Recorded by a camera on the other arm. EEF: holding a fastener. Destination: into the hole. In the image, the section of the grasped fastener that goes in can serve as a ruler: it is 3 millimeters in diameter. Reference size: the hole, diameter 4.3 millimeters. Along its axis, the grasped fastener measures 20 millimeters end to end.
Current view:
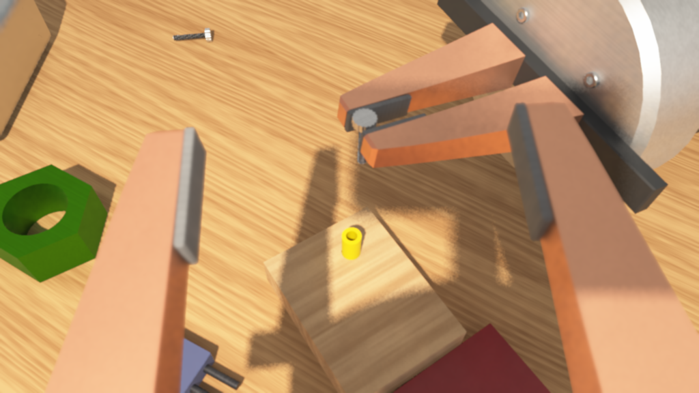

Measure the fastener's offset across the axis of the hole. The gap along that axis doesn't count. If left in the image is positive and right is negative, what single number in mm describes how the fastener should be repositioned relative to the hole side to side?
+2.4 mm
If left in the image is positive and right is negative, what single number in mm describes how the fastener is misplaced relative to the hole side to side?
-2.4 mm
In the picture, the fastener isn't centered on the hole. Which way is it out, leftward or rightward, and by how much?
Rightward, 2.4 mm
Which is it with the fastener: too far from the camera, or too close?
Too far from the camera, 1.3 mm.
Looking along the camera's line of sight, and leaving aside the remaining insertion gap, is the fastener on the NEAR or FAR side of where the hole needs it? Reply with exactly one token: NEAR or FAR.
FAR
